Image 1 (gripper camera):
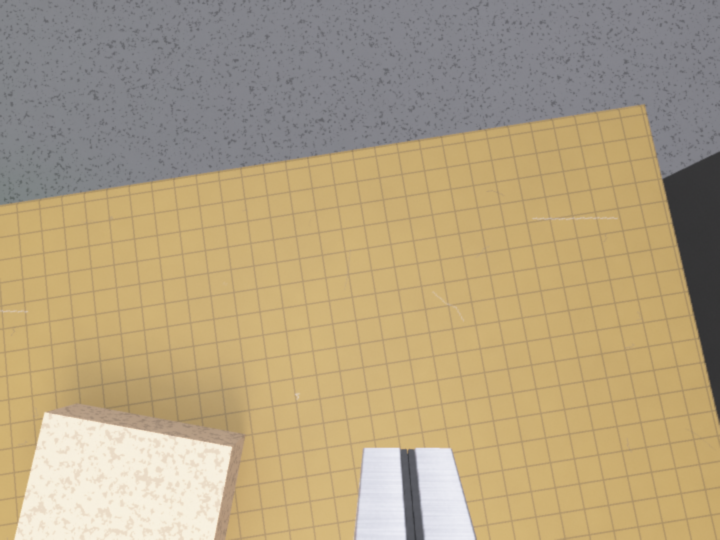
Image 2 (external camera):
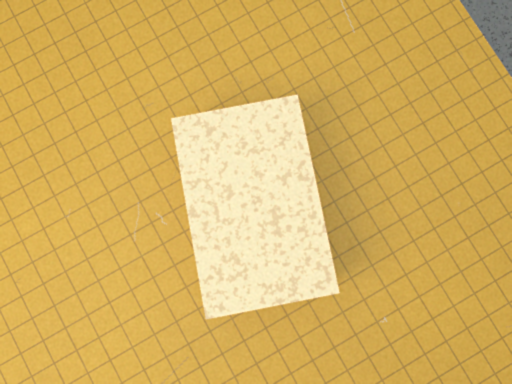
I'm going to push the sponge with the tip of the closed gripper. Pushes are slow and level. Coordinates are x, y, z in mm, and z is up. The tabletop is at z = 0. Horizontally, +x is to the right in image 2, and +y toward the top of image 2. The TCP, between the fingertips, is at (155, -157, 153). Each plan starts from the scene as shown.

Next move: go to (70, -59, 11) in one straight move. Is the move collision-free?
No

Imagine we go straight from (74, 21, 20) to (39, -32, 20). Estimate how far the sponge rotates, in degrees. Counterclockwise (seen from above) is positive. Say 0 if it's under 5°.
24

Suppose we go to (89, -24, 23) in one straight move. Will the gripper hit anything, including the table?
Yes

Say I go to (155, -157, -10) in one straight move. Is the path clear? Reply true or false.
false
